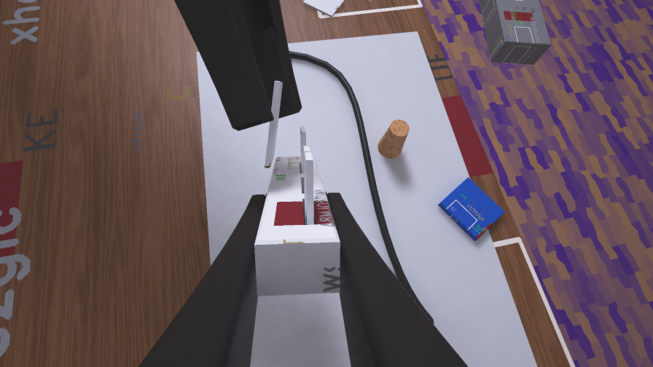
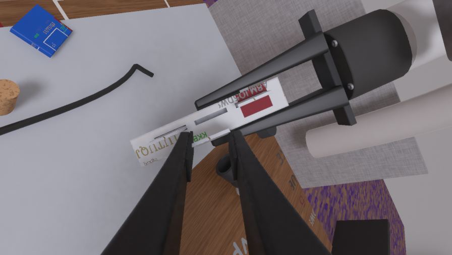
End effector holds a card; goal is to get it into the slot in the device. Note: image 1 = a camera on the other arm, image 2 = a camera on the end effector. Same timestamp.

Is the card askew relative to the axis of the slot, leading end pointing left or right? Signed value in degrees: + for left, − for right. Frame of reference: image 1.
9
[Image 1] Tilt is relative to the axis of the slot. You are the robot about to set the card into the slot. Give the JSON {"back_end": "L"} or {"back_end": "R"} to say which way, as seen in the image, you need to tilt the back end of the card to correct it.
{"back_end": "L"}
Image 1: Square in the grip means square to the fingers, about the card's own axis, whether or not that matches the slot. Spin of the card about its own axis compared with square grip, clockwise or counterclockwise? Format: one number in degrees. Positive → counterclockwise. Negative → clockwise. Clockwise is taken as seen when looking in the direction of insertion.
21
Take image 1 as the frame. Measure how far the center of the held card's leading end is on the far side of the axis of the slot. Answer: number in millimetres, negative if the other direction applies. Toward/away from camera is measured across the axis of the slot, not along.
2.9
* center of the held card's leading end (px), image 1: (269, 162)
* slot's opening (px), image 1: (305, 184)
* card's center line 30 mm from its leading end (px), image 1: (278, 86)
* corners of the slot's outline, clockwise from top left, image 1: (300, 177), (308, 177), (311, 193), (301, 193)
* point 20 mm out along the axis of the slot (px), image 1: (304, 135)
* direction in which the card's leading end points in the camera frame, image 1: [-0.15, 0.96, 0.23]
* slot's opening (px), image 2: (210, 116)
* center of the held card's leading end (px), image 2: (215, 137)
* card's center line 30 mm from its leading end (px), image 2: (210, 137)
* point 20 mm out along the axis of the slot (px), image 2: (209, 118)
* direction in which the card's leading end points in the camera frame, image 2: [0.07, 0.04, 1.00]
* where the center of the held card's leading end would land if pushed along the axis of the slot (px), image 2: (215, 135)
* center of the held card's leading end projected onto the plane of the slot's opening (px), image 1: (270, 183)
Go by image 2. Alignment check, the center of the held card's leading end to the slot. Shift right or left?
left
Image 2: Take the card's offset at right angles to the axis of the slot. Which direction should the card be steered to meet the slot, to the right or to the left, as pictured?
It should be steered to the left.
